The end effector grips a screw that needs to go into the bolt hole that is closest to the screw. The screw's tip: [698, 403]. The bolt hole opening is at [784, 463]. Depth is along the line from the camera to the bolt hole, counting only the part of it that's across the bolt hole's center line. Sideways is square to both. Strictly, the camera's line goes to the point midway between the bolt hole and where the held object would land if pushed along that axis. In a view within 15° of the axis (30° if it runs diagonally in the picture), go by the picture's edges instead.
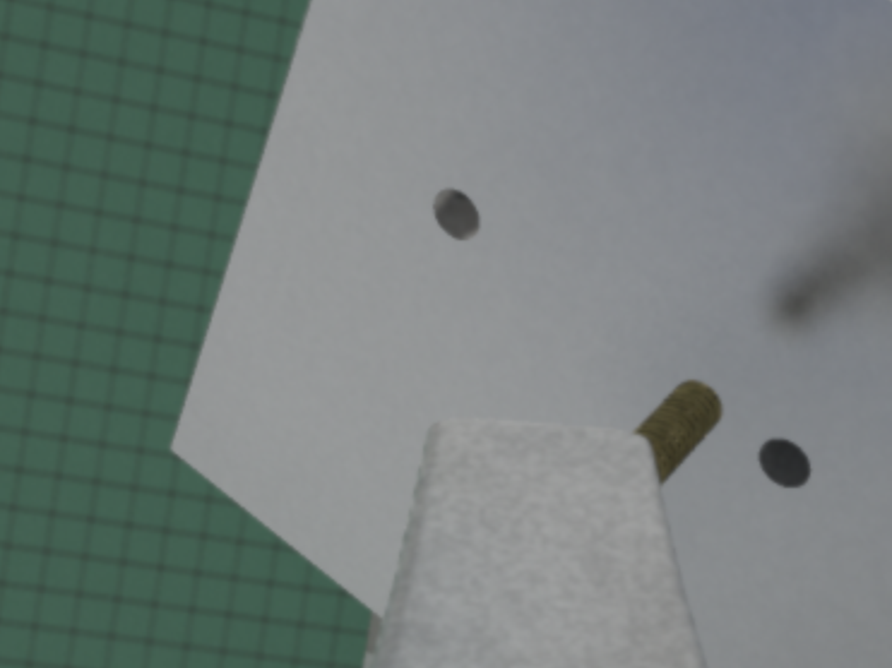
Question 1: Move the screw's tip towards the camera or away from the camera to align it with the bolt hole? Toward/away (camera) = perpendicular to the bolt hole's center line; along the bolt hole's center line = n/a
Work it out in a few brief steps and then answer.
Tip at [698, 403], bolt hole at [784, 463]
Gap along the axis ≈ 5.3 mm
Pushed straight in, it lands at [745, 356]
Its miss has a component of 51.2 px towards the camera
Scale that way ≈ 13.92 px/mm
Offset = 51.2 / 13.92 = 3.7 mm
=> away
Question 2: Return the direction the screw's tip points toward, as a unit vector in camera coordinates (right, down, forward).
[0.50, -0.53, 0.69]
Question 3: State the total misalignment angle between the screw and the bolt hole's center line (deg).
2°
